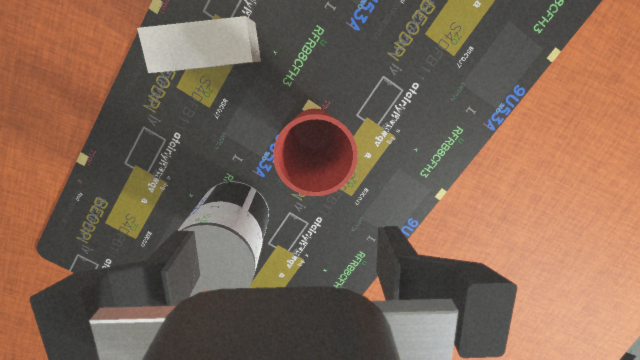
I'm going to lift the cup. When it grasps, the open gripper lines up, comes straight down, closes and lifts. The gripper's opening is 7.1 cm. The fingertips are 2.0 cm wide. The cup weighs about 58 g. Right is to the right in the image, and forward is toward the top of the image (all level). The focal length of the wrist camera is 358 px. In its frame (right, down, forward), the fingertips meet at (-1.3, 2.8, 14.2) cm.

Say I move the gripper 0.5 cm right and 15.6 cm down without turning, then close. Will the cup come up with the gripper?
No.

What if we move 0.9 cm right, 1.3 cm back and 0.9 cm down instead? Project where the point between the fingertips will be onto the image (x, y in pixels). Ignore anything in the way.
(309, 266)

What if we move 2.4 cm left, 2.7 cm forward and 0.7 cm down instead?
(224, 182)

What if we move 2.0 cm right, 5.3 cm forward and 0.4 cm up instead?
(340, 118)

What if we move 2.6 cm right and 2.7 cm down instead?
(346, 221)
